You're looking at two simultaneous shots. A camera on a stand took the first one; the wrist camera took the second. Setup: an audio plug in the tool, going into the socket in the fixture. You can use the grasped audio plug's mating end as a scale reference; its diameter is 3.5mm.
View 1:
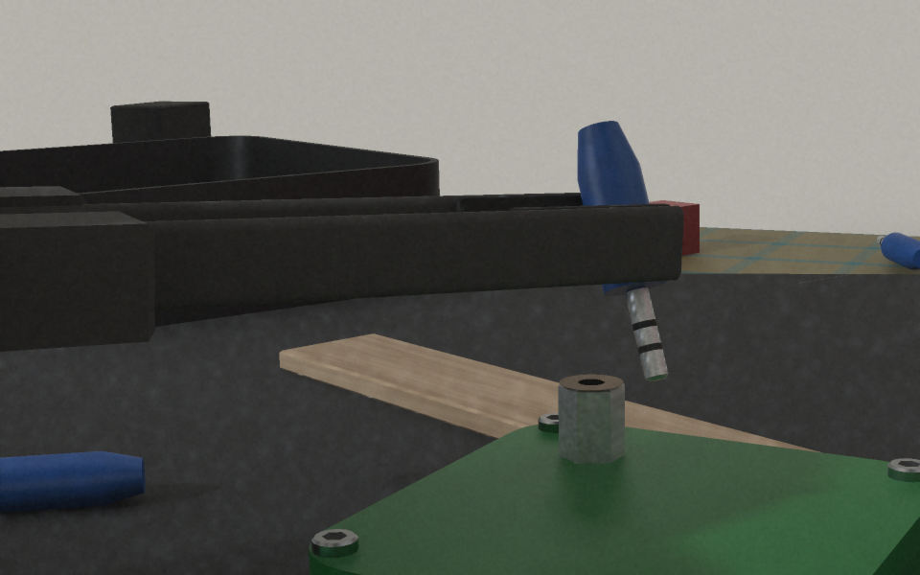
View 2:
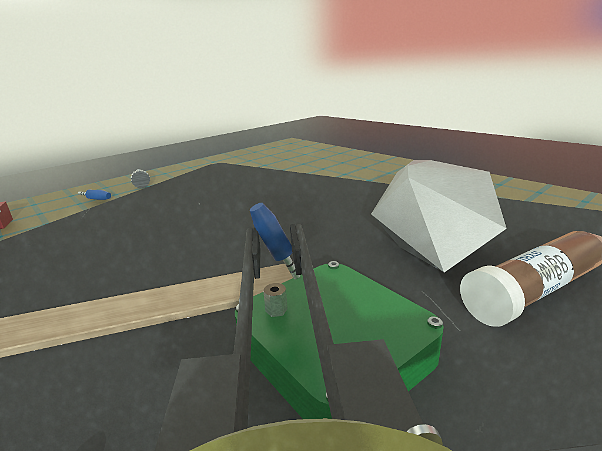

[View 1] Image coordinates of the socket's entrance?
(591, 382)
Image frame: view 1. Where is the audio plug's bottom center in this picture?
(657, 380)
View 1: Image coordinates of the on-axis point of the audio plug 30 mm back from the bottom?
(611, 184)
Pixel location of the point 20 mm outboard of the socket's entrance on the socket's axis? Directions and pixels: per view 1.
(590, 251)
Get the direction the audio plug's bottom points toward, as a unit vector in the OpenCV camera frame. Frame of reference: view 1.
[0.21, 0.96, -0.17]
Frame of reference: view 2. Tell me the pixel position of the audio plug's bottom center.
(297, 277)
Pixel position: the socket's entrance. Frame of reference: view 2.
(274, 289)
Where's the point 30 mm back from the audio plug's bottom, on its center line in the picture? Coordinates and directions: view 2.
(266, 224)
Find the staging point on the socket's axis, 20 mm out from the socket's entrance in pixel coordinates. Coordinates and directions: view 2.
(271, 249)
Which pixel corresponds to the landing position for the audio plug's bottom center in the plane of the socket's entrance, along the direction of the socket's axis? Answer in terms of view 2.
(297, 281)
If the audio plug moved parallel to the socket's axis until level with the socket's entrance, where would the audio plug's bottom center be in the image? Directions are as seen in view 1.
(657, 393)
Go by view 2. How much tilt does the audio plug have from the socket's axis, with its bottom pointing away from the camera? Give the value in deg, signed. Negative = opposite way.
1
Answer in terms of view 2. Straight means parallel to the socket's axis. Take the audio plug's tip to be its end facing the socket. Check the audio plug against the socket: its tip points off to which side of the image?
Right
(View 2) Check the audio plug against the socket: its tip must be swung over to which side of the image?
Left
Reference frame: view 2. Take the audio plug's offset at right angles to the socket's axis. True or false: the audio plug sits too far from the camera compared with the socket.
True
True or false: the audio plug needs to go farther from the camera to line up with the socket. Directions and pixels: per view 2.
False
